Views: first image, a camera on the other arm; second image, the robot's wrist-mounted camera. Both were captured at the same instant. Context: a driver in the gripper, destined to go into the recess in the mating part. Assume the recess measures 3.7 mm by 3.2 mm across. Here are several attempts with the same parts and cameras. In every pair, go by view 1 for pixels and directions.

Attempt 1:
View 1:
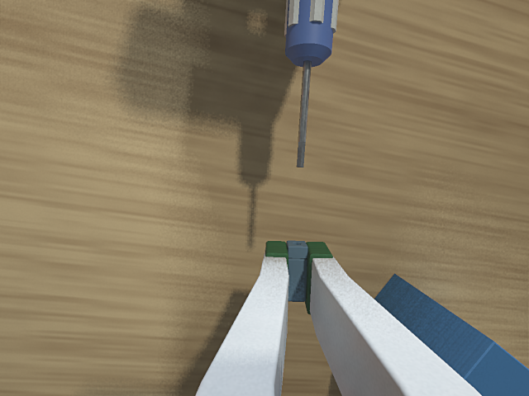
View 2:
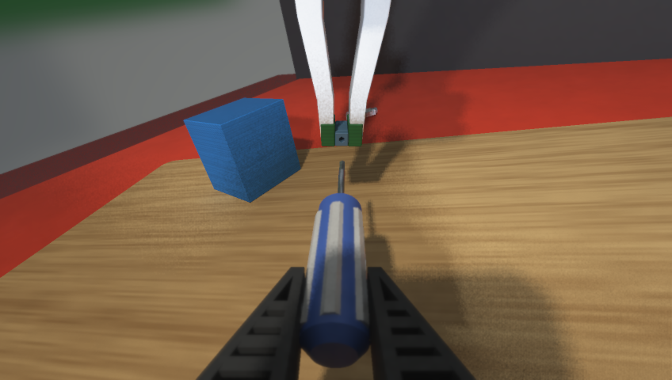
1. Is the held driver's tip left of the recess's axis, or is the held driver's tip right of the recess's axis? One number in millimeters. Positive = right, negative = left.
+0.2
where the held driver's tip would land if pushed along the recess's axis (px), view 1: [297, 243]

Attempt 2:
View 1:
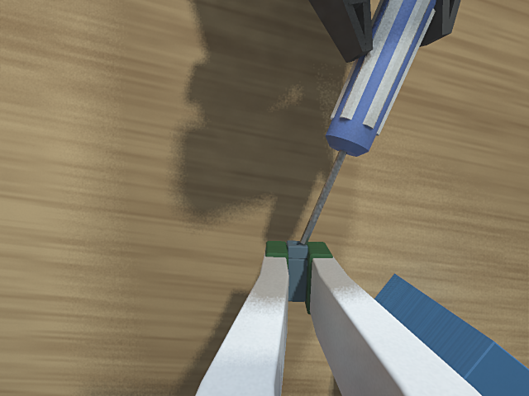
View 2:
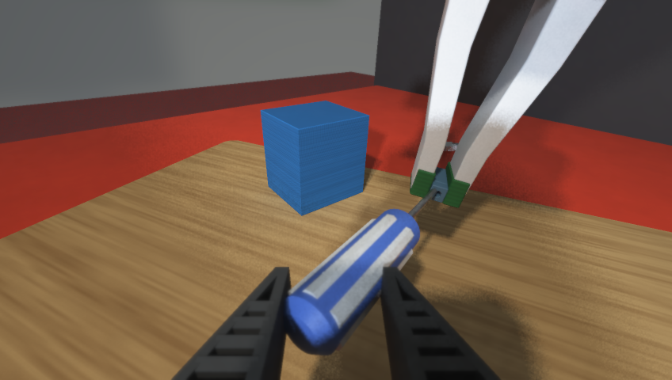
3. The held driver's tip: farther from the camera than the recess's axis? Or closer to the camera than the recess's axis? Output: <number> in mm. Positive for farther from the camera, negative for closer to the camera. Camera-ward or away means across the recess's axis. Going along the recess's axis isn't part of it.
-1.4
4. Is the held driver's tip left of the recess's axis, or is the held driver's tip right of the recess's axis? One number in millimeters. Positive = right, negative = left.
+2.5
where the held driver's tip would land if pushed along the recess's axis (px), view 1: [302, 244]

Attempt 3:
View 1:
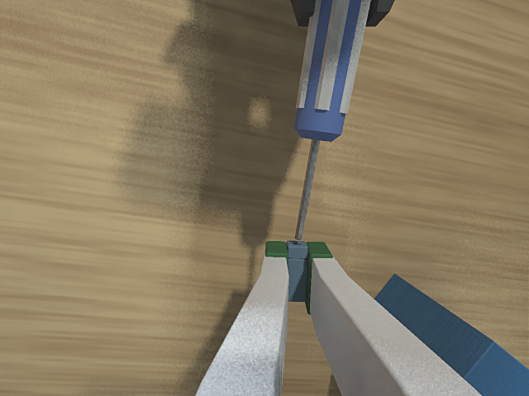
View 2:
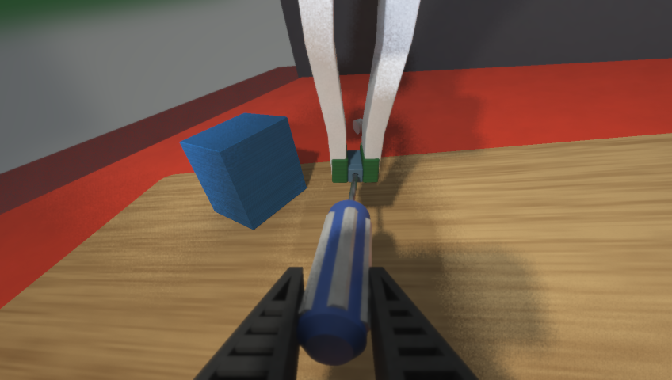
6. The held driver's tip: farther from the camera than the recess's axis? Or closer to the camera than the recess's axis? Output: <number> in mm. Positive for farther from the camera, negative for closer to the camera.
-1.5
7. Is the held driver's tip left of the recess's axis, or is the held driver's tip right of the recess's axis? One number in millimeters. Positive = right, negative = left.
+0.4
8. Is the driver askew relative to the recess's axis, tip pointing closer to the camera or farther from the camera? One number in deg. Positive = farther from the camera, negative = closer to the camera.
+6.5
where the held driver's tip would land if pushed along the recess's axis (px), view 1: [297, 244]

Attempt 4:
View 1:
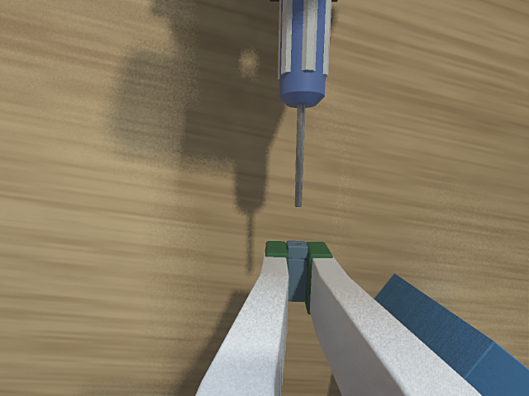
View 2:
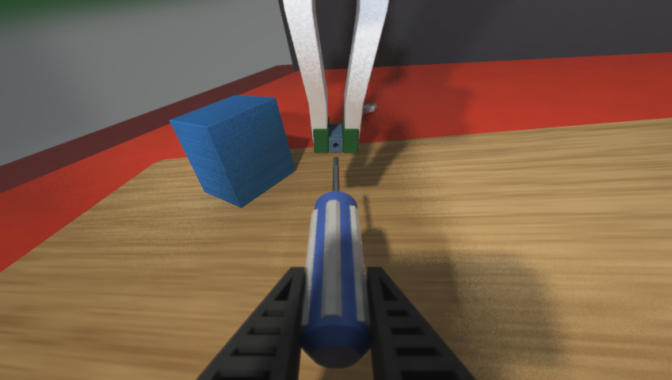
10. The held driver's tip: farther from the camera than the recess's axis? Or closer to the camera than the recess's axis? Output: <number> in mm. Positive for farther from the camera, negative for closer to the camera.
0.0
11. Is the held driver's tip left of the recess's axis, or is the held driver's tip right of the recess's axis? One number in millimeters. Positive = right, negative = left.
0.0
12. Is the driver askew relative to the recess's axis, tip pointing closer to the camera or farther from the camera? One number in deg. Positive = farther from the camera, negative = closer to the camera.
0.0
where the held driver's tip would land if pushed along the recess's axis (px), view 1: [296, 243]
